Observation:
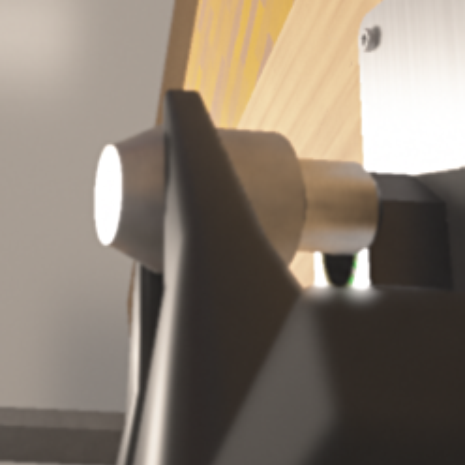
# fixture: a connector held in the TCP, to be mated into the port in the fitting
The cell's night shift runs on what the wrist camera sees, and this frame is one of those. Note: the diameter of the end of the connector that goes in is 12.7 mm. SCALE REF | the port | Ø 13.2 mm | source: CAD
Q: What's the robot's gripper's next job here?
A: Swing the connector's rear end 8° farther from the camera, pivoting on its tip. Move the connector 5.6 mm down in the image and 12.0 mm farther from the camera. Then slide it straight in.
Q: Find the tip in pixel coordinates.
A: (365, 208)
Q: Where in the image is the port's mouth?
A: (338, 246)
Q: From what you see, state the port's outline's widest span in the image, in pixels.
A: 88 px
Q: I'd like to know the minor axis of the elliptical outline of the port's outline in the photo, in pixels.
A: 33 px
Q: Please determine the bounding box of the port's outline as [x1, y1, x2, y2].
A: [322, 202, 355, 290]
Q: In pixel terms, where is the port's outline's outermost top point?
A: (338, 202)
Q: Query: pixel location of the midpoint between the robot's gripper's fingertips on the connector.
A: (166, 150)
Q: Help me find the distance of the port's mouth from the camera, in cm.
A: 13.6 cm
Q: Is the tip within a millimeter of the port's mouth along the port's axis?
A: Yes
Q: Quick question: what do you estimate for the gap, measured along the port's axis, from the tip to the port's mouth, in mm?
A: 0.8 mm
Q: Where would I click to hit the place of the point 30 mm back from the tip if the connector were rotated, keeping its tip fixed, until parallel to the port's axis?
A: (151, 195)
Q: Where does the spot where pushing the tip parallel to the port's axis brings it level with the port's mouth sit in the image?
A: (370, 208)
